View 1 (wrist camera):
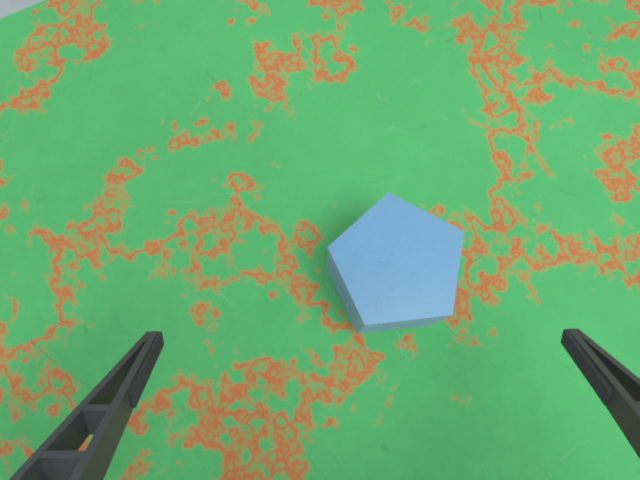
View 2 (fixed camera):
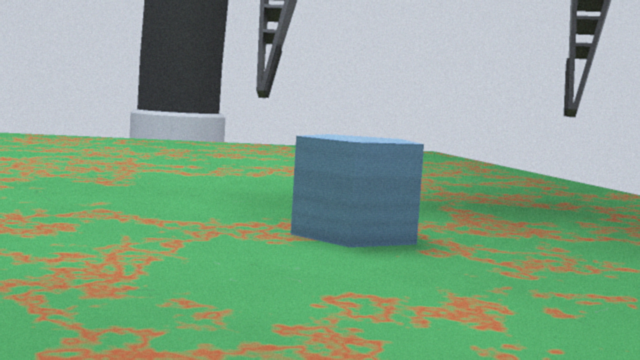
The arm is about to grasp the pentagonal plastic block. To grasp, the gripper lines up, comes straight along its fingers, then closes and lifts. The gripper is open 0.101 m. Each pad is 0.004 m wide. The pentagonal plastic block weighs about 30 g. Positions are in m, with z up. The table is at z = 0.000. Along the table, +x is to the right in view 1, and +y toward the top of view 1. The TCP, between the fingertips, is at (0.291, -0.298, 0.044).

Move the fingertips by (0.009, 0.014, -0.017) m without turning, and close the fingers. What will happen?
It's held firmly, and lifts cleanly.
